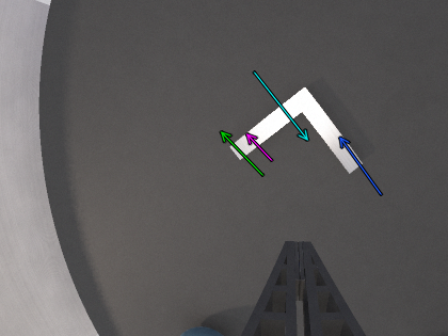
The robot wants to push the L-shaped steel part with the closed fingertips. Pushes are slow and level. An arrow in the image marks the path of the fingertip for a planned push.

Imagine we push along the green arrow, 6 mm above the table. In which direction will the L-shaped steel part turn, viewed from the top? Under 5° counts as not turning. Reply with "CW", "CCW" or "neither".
CW
